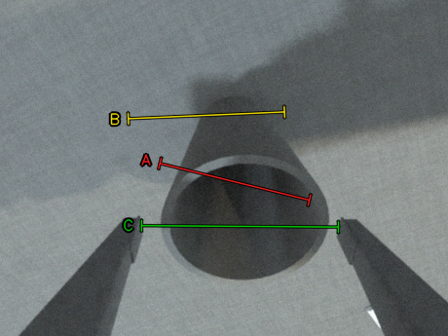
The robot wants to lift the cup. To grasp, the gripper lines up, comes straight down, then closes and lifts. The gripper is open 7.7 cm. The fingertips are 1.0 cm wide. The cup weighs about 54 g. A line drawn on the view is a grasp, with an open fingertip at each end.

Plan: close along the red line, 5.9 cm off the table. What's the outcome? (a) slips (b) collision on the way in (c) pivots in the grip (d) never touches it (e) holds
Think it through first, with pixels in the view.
Open fingertips: (159, 163) and (309, 200)
Way in: clear.
The fingers overlap it by 3.1 cm from their tips.
Width at the pads: 6.3 cm
Once gripped, the pads press on it head-on.
Weight: about 54 g
Center of mass: (237, 165), 0.1 cm horizontally from the middle of where it's gripped
The pads can hold that.
Answer: e
